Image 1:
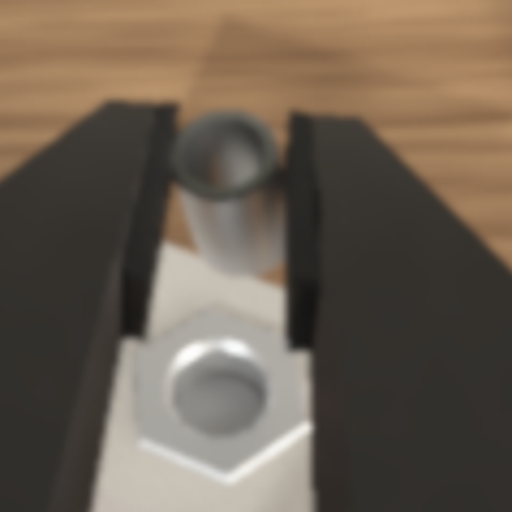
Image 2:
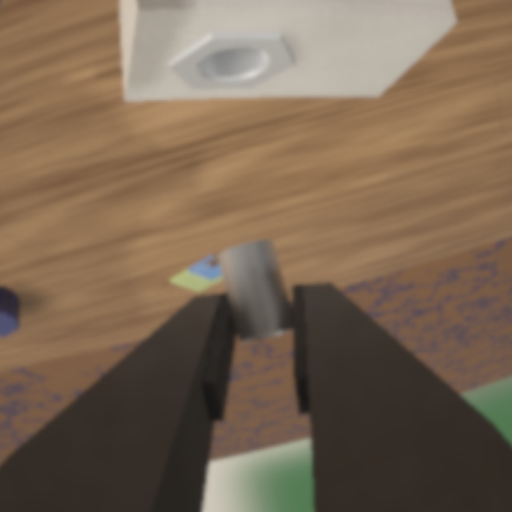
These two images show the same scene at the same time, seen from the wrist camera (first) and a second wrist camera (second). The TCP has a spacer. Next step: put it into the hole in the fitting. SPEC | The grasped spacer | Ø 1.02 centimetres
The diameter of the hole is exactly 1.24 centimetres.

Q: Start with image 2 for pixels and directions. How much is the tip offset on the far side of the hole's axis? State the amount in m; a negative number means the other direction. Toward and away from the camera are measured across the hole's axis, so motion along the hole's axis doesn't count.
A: +0.0043
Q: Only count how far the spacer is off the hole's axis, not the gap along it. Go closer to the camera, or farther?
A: Closer.
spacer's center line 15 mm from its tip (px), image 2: [267, 331]
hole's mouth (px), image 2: [233, 65]
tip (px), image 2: [245, 249]
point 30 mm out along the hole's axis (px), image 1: [217, 283]
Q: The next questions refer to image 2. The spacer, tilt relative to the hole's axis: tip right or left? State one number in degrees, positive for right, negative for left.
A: -7
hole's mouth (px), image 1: [219, 390]
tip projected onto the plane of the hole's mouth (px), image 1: [241, 362]
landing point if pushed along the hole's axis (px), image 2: [223, 76]
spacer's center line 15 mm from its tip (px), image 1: [224, 157]
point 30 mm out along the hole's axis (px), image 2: [254, 223]
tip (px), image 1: [245, 234]
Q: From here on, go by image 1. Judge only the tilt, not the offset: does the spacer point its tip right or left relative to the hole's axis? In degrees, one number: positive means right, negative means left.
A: +8
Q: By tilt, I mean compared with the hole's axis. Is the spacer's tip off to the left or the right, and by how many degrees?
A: The right, 8°
